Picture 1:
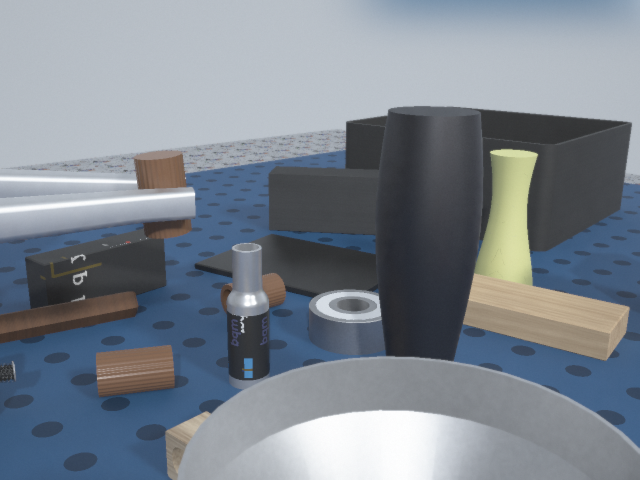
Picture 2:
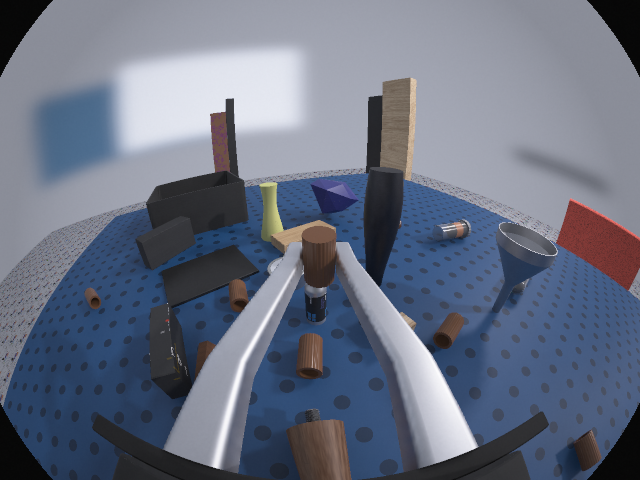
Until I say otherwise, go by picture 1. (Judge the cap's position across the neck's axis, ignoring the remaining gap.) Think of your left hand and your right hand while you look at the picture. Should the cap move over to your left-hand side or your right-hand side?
It should move over to the right-hand side.
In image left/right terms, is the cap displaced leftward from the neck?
Yes
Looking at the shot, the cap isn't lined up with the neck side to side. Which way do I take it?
Right
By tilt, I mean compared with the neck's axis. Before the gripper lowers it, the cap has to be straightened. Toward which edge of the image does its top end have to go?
Right
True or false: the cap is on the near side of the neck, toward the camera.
True
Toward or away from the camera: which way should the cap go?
Away from the camera
